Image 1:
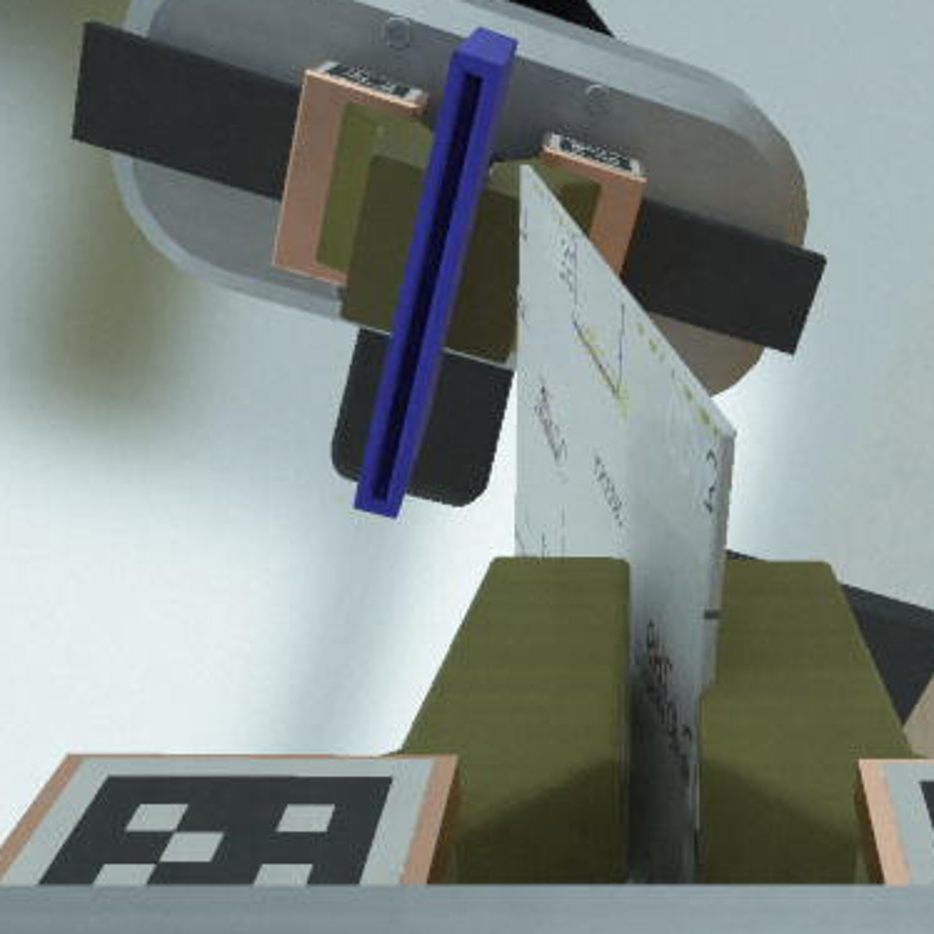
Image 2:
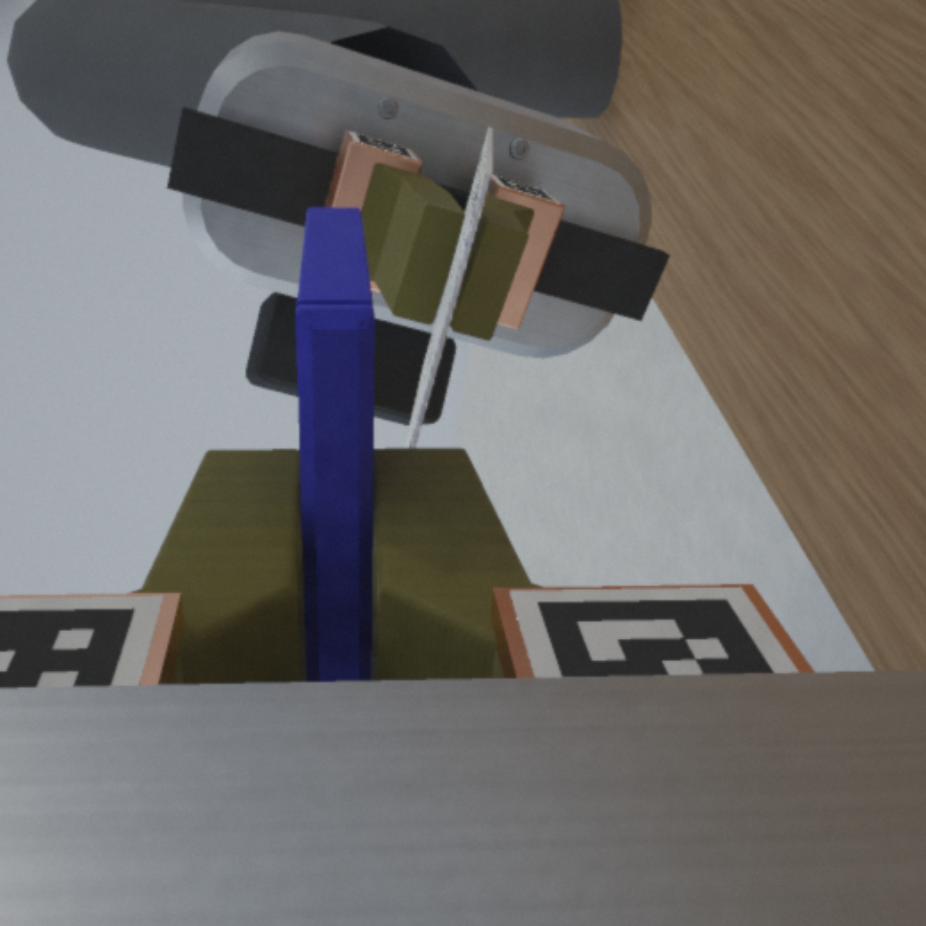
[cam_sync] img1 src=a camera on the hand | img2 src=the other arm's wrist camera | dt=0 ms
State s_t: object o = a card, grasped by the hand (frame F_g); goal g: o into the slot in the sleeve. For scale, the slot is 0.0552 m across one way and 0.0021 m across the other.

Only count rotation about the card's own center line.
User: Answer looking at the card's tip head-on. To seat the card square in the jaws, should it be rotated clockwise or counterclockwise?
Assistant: clockwise
